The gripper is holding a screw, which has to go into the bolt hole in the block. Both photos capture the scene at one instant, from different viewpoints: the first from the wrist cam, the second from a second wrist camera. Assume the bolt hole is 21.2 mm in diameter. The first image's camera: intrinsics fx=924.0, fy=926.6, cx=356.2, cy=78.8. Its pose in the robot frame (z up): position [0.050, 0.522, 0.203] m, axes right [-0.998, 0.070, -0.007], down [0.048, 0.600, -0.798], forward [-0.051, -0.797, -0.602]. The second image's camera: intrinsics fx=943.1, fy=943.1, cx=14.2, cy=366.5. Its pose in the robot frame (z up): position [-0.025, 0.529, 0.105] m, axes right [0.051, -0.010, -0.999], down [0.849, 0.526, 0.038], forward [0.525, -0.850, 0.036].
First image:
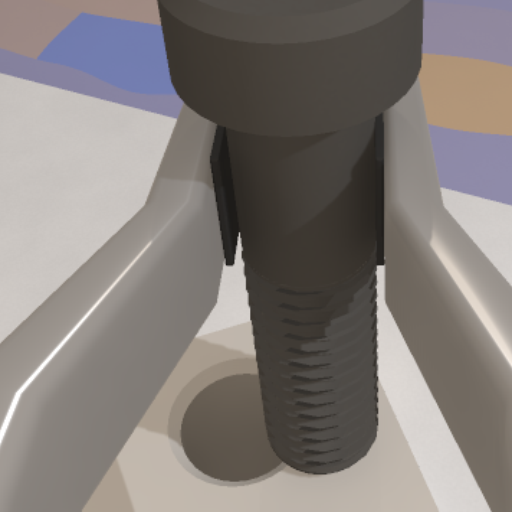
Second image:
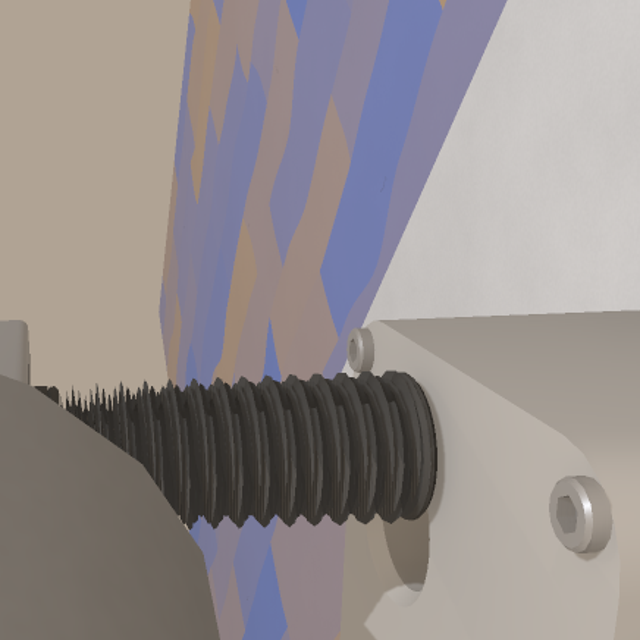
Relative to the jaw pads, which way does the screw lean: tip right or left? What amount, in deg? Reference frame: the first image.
0°

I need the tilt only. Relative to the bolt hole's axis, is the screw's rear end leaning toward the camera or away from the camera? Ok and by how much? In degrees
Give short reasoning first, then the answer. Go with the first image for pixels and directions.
If it were straight, the screw would be seen about 33° from end-on
It's seen about 33° from end-on
Its rear end leans 33 - 33 = 0°
=> 0°

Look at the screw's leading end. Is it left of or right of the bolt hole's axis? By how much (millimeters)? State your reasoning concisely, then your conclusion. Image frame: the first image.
Tip at (322, 424), bolt hole at (239, 418)
Gap along the axis ≈ 1.2 mm
Pushed straight in, it lands at (322, 428)
Its miss has a component of 81.3 px right
Scale that way ≈ 5.75 px/mm
Offset = 81.3 / 5.75 = 14.1 mm
=> right, 14.1 mm

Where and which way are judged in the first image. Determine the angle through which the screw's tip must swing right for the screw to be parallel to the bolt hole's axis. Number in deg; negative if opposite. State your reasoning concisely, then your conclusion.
Tip at (322, 424)
50 mm back along its center line: (307, 218)
If it were straight, that would be at (311, 220)
The difference has a component of 3.7 px left
At about 7.09 px/mm, that's 3.7 / 7.09 = 0.5 mm
Its rear end leans asin(0.5 / 50) = 1° that way, so its tip points right
=> -1

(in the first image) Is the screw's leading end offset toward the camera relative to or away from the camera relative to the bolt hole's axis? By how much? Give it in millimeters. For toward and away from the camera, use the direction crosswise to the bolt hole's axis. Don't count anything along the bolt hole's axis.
toward, 4.2 mm
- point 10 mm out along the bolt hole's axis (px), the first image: (235, 384)
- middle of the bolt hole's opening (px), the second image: (393, 514)
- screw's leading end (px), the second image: (409, 445)
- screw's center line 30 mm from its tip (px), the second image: (177, 454)
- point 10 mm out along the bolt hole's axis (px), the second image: (321, 517)
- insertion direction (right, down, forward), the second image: [1.00, -0.04, -0.04]
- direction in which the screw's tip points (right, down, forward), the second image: [1.00, -0.04, -0.05]
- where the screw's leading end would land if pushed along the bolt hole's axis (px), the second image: (418, 444)
